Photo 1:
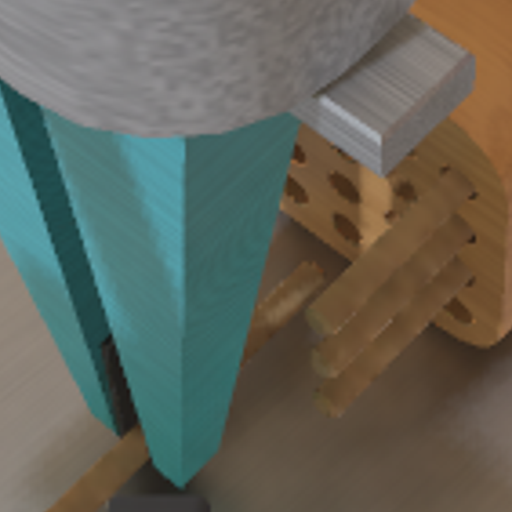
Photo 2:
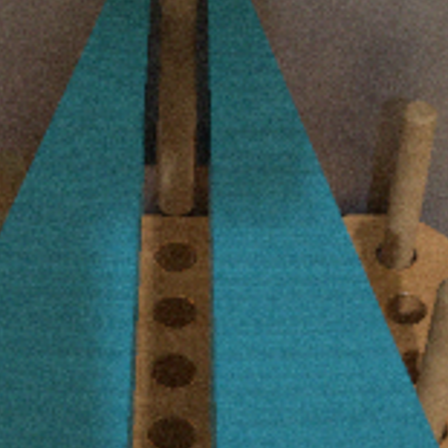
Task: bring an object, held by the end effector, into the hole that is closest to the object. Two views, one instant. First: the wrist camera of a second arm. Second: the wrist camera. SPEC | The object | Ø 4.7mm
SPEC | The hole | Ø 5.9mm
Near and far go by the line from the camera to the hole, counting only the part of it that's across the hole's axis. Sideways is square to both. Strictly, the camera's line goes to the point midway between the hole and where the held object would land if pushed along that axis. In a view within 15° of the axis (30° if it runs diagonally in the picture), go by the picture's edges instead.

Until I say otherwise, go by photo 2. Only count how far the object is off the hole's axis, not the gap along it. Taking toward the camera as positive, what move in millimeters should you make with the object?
3.2 mm
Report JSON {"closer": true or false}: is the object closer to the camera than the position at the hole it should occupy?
{"closer": false}
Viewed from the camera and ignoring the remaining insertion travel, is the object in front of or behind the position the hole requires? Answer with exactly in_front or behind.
behind
